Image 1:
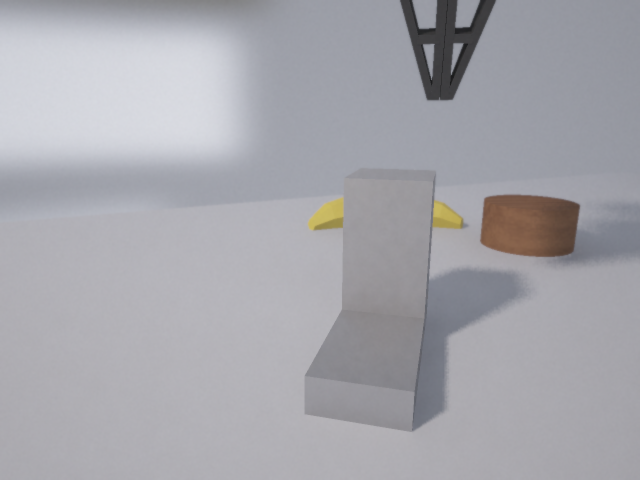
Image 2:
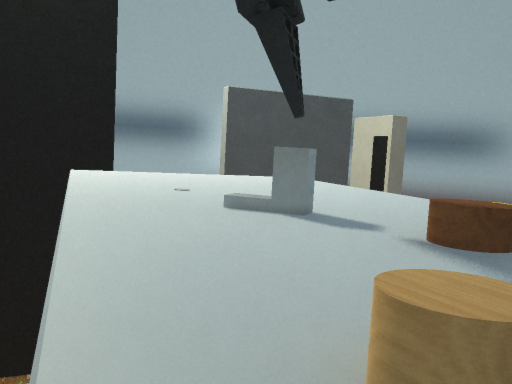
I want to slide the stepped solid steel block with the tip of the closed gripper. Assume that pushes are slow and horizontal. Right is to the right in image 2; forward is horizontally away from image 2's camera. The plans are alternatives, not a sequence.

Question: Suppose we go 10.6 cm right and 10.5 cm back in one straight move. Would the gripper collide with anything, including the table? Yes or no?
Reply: No

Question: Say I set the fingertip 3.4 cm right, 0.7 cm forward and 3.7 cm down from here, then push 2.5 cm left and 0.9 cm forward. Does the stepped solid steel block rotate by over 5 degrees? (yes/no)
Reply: no

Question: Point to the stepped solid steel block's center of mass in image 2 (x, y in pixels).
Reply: (284, 185)
